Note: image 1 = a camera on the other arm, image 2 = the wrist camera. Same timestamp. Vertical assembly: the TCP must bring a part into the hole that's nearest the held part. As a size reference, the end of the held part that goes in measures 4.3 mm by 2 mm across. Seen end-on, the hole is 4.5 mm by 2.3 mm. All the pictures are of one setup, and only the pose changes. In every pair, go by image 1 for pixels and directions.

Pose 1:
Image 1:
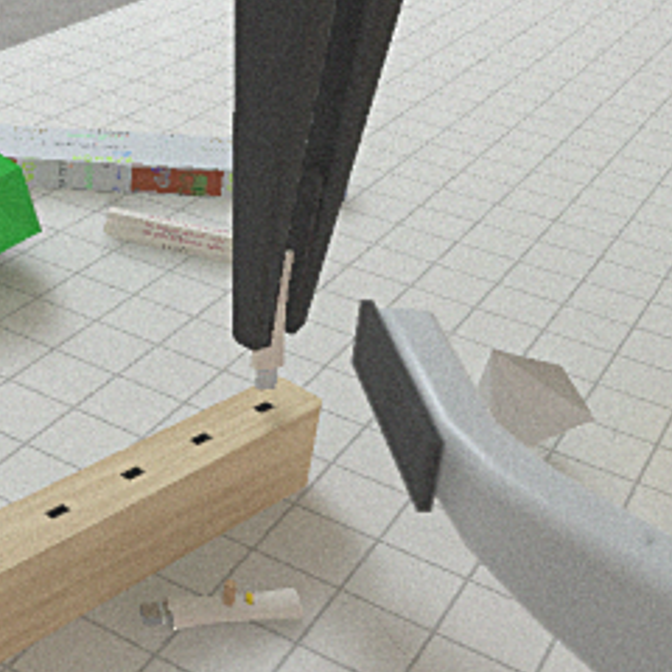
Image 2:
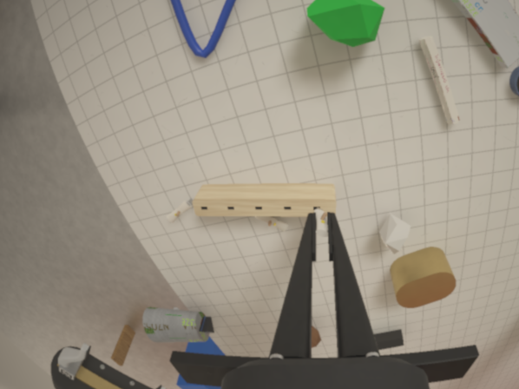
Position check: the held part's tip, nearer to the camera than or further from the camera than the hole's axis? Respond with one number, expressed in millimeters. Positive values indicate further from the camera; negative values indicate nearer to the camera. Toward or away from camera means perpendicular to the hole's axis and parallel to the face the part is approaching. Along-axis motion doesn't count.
2

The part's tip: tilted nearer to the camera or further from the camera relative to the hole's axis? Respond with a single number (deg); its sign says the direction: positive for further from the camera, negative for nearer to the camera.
-6.5

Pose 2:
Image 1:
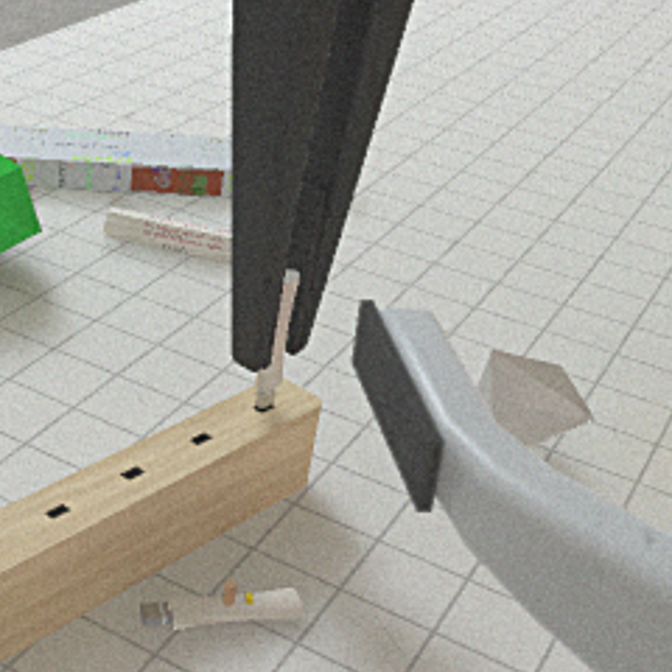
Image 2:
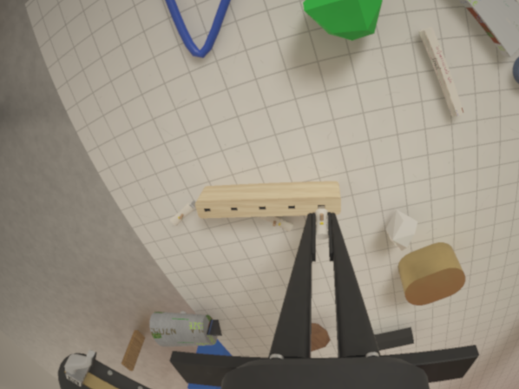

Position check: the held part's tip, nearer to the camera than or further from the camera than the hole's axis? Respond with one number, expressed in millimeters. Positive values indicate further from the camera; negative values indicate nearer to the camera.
0

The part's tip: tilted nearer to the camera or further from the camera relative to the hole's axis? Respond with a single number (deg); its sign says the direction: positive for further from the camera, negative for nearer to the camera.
0.0

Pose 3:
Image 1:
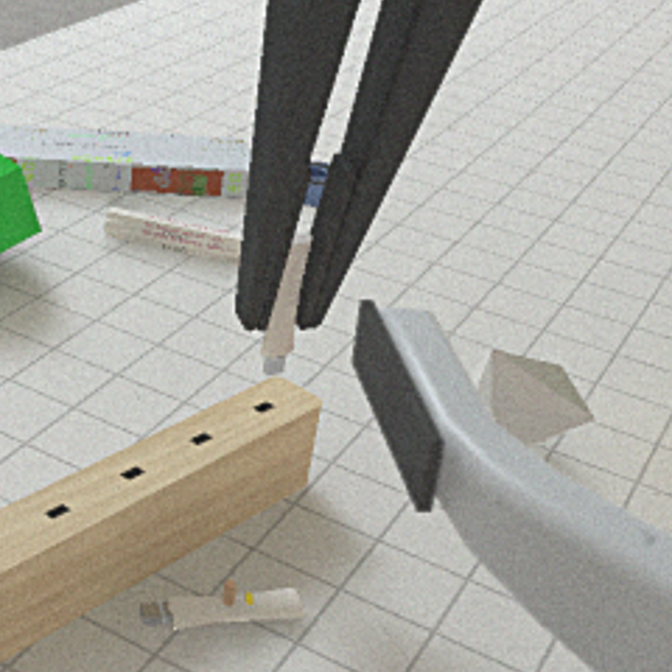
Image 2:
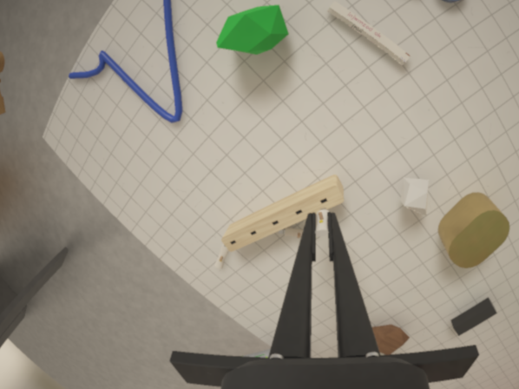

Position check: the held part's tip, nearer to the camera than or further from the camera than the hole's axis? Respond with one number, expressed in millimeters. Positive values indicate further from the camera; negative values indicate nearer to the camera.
-1

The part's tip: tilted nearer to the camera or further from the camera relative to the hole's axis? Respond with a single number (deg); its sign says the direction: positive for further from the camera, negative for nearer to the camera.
-0.8

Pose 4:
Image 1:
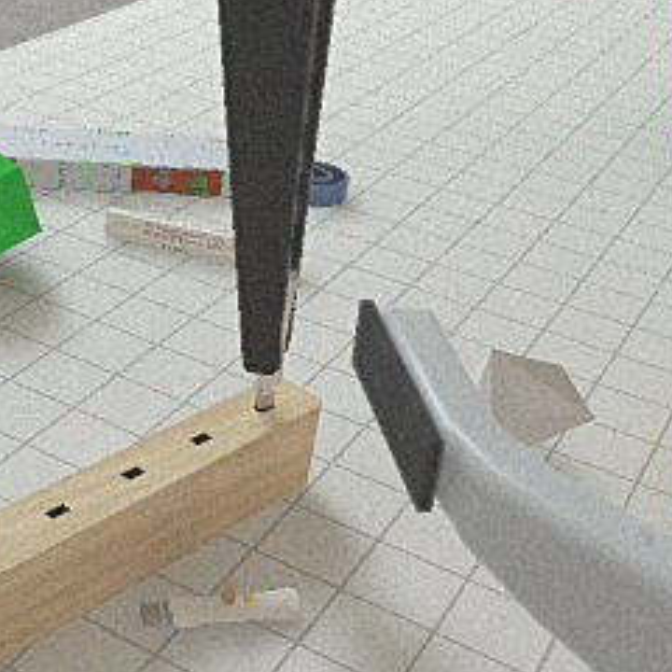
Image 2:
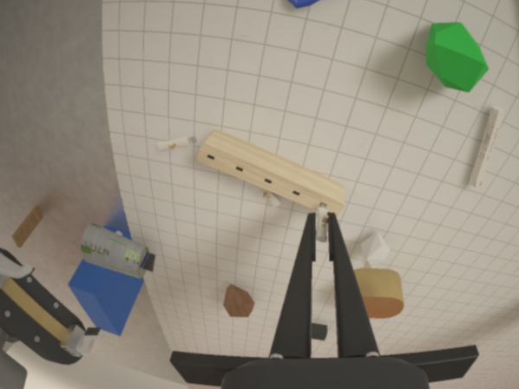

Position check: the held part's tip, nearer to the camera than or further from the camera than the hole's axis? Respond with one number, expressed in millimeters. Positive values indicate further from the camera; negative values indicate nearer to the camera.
0

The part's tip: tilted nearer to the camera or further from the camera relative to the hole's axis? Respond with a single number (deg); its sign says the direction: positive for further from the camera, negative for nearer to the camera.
0.0
